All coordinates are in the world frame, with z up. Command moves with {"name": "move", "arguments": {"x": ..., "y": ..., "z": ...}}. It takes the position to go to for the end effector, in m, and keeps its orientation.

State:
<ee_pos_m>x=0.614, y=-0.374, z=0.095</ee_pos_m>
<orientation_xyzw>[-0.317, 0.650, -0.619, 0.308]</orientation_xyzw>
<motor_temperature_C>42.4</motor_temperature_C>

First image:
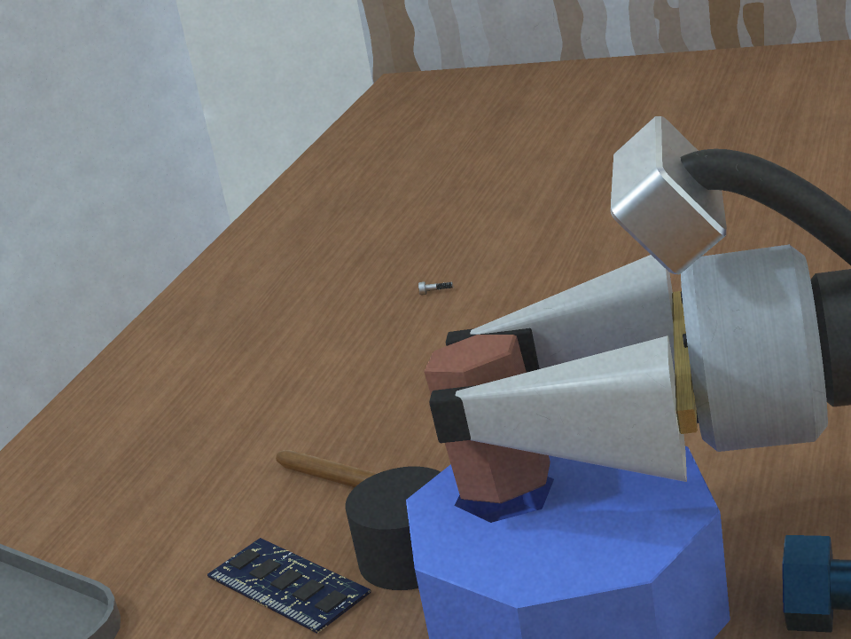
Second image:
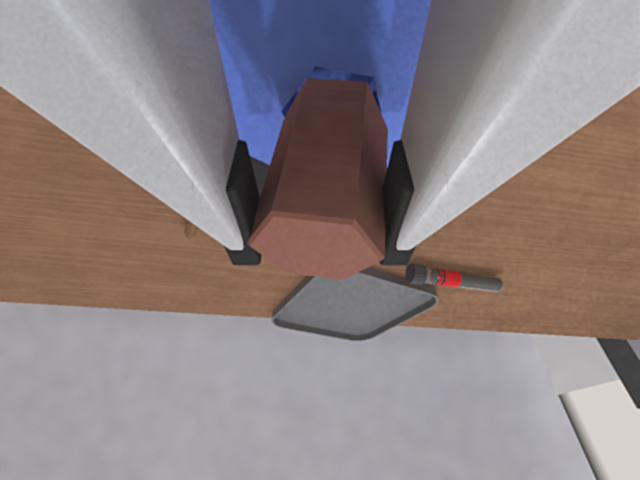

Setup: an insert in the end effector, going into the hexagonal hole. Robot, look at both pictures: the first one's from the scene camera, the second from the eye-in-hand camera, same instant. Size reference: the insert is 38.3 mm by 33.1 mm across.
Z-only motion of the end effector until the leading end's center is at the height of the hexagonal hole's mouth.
{"name": "move", "arguments": {"x": 0.614, "y": -0.374, "z": 0.090}}
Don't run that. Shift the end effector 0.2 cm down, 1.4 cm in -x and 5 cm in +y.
{"name": "move", "arguments": {"x": 0.600, "y": -0.324, "z": 0.093}}
